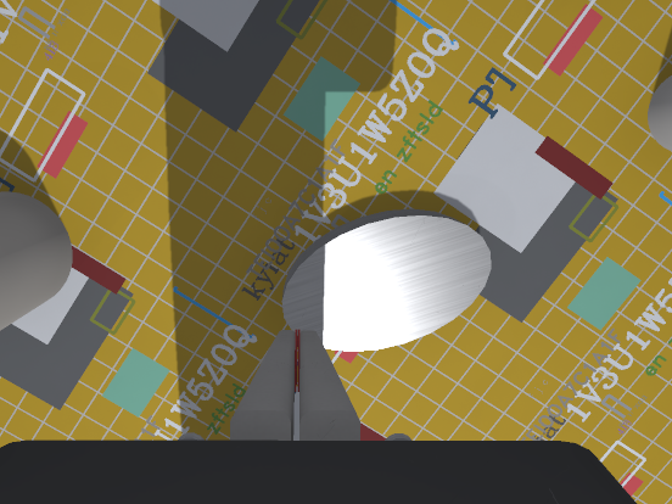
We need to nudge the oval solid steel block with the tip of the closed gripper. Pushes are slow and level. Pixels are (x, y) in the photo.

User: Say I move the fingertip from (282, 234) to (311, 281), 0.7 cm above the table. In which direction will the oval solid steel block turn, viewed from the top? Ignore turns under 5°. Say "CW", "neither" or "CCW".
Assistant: CCW
